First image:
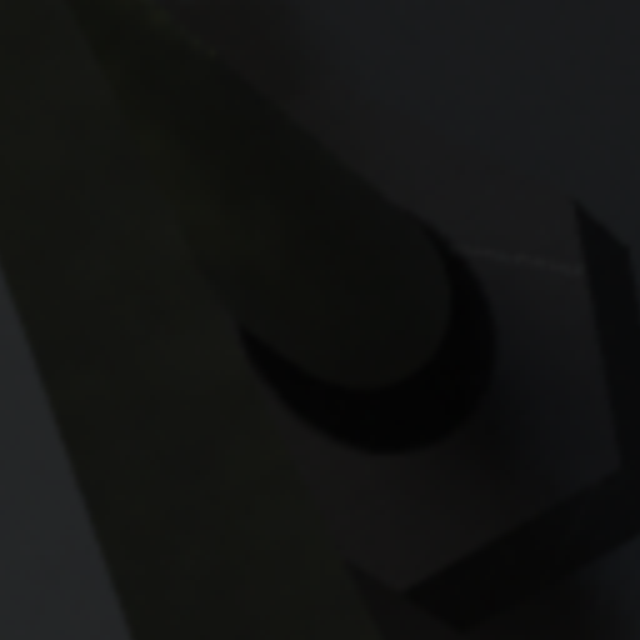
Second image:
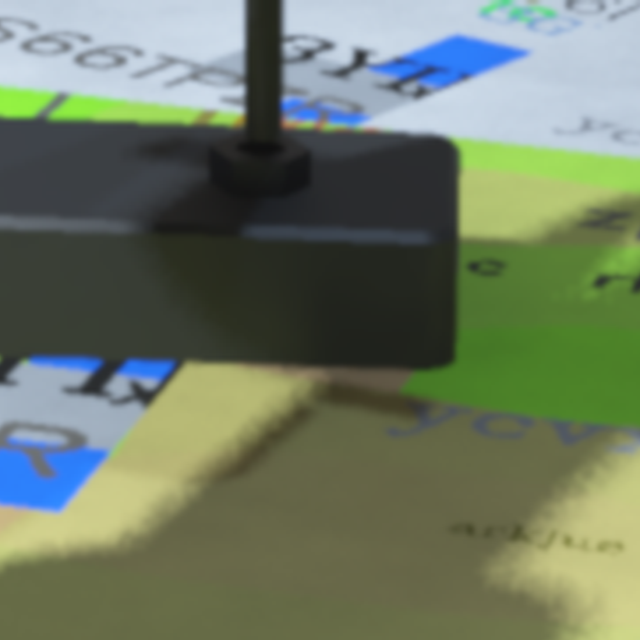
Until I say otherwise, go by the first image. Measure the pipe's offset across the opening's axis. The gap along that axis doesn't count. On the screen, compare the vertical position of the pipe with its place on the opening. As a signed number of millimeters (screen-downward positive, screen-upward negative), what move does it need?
+0.6 mm
